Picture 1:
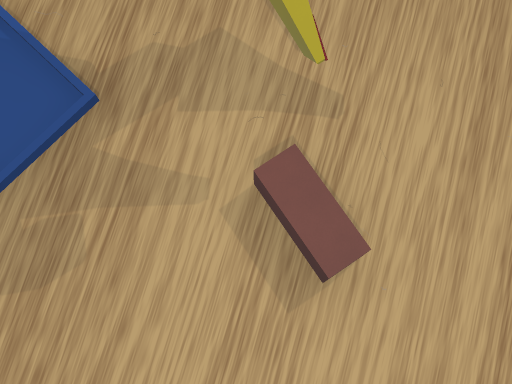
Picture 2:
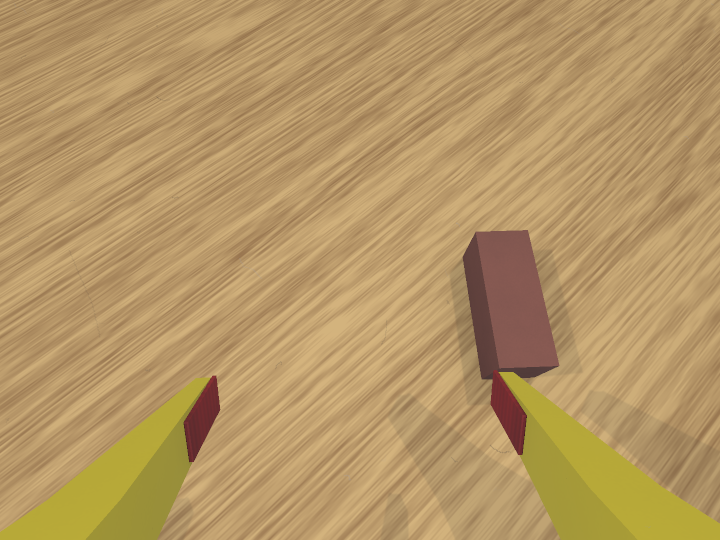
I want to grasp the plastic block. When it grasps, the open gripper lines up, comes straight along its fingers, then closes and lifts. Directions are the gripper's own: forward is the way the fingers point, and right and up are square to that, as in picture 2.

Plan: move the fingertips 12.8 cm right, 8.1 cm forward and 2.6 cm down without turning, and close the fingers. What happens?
A finger hits the plastic block on the way in.
